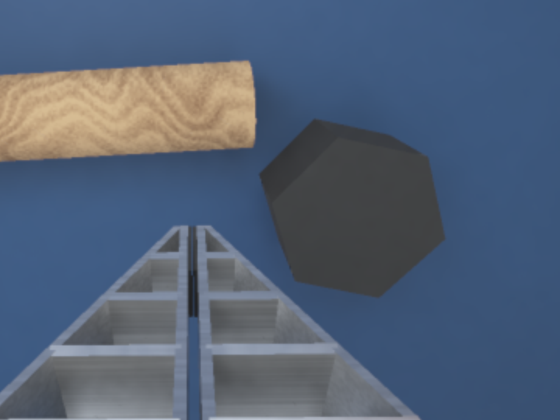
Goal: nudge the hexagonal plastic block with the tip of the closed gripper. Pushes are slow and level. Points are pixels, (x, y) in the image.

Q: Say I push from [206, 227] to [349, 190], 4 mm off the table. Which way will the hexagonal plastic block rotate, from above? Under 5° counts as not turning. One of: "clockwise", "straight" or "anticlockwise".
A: straight
